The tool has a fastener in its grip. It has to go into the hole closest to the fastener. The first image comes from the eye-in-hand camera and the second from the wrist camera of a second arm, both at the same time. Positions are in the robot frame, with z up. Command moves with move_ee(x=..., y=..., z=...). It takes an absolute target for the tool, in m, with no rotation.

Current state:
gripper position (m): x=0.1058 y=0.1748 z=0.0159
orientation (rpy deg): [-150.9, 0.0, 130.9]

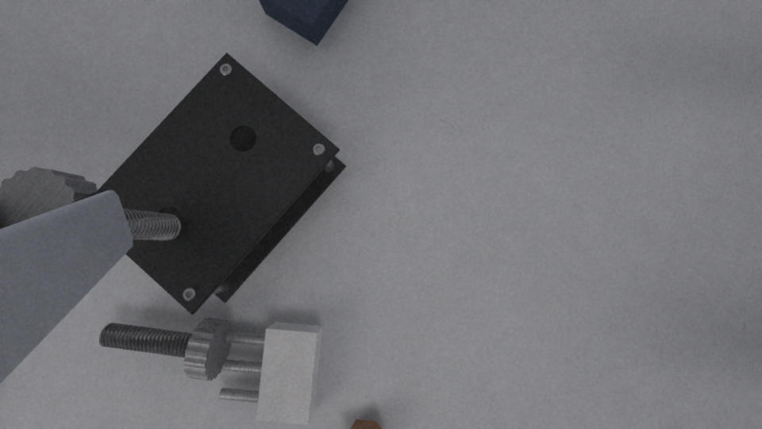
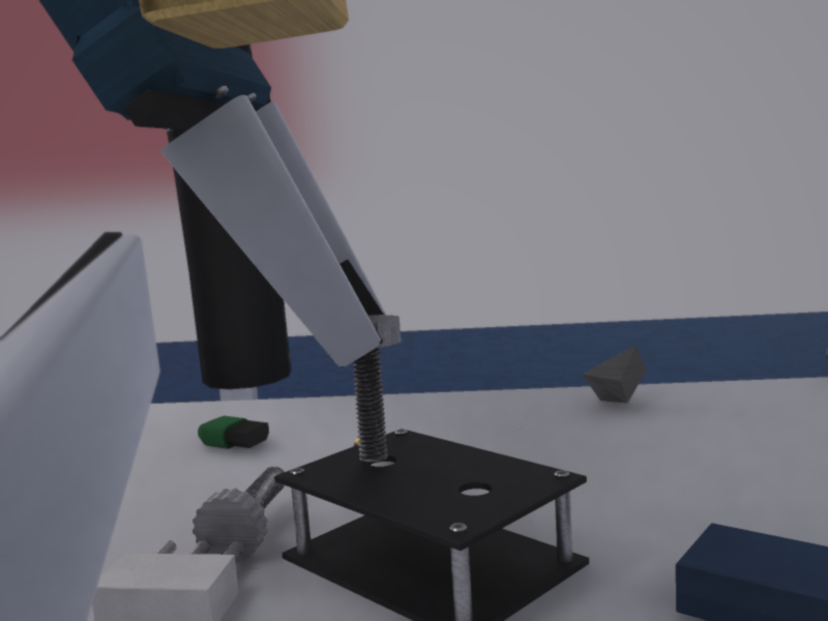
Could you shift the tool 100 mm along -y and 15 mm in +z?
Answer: move_ee(x=0.1058, y=0.0748, z=0.0309)
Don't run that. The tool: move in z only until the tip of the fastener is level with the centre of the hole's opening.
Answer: move_ee(x=0.1058, y=0.1748, z=0.0145)
